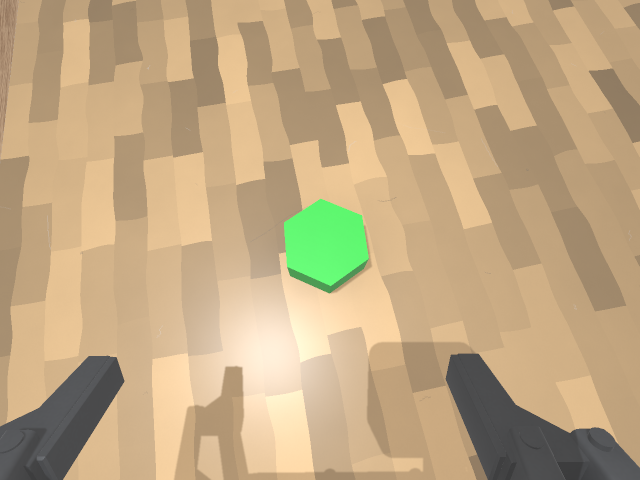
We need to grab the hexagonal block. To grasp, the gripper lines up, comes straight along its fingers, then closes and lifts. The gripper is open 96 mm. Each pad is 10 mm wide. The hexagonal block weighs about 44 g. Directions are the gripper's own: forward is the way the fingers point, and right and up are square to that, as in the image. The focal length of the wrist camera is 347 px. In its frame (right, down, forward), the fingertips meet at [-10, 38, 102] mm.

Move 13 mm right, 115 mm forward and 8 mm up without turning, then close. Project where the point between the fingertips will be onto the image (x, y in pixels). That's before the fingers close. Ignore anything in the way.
[323, 206]

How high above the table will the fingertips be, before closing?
38 mm

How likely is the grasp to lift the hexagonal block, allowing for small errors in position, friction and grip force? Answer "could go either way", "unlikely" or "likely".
unlikely
